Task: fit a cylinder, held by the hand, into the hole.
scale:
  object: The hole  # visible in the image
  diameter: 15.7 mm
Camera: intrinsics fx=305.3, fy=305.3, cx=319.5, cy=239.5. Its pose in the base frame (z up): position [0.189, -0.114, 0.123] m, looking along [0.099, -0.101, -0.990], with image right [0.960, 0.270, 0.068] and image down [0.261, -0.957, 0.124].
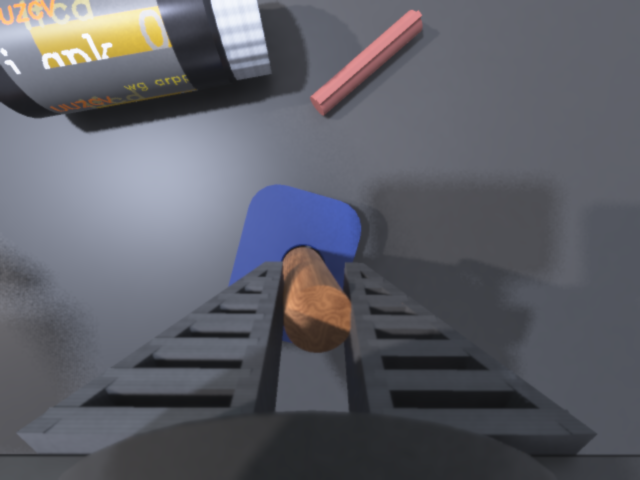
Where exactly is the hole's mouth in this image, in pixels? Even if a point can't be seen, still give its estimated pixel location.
(302, 266)
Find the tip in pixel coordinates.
(302, 267)
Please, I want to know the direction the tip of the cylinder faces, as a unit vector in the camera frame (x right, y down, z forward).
[-0.13, -0.14, 0.98]
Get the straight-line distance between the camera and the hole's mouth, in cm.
11.4 cm
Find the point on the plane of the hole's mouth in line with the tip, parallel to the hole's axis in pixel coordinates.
(302, 266)
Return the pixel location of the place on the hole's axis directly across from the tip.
(303, 267)
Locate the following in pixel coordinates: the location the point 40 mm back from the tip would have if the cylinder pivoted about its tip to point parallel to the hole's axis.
(304, 303)
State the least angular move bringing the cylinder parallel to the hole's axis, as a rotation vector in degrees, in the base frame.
[0, -4, 0]
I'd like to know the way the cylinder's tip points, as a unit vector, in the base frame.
[-0.06, 0.00, -1.00]
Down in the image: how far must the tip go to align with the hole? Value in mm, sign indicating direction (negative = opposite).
0
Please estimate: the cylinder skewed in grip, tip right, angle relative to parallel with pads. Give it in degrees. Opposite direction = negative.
-6
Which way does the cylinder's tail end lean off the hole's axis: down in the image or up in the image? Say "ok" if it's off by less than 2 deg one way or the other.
ok
